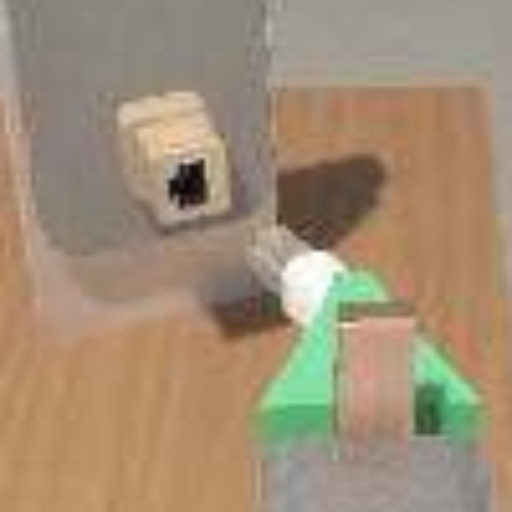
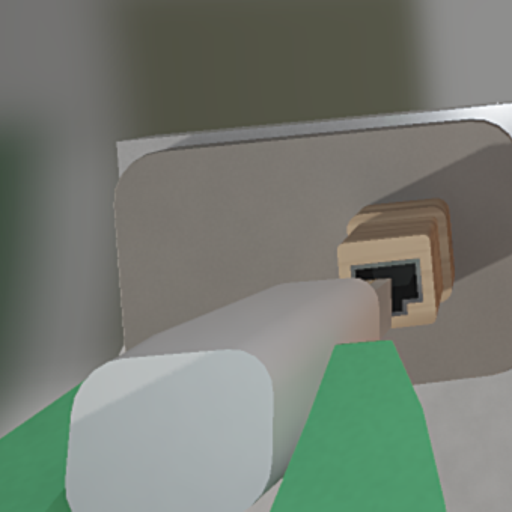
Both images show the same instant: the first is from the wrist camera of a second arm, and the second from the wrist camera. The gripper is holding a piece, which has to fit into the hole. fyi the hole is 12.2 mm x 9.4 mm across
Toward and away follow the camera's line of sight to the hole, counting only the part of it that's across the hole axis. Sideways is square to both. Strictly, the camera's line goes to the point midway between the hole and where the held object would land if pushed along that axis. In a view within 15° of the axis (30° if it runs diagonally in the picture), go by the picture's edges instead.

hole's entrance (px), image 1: (191, 184)
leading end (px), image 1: (269, 250)
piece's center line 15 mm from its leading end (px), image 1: (305, 282)
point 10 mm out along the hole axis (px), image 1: (204, 204)
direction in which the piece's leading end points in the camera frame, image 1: [-0.47, -0.45, 0.76]
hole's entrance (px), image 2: (386, 283)
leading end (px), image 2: (351, 305)
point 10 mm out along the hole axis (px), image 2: (376, 303)
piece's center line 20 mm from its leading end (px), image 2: (304, 339)
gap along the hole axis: 32.1 mm
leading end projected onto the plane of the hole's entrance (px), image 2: (390, 242)
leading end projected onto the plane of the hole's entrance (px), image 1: (225, 182)

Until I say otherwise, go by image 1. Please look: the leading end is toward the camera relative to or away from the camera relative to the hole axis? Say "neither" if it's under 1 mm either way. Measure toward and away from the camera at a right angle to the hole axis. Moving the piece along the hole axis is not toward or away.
away

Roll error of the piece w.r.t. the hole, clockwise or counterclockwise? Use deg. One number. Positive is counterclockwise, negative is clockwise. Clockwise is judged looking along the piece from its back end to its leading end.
-2

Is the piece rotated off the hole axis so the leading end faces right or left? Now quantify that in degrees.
10° left

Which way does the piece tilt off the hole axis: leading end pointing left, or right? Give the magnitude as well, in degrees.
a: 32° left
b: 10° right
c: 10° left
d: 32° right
c
